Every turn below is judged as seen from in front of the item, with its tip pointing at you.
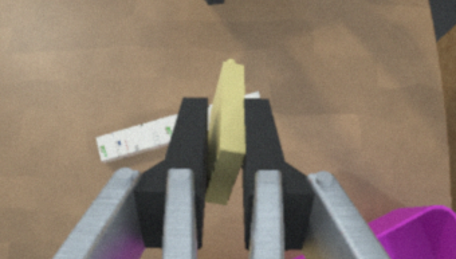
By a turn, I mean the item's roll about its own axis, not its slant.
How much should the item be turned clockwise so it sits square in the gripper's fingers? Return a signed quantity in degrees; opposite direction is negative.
12.1
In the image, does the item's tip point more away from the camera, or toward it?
away
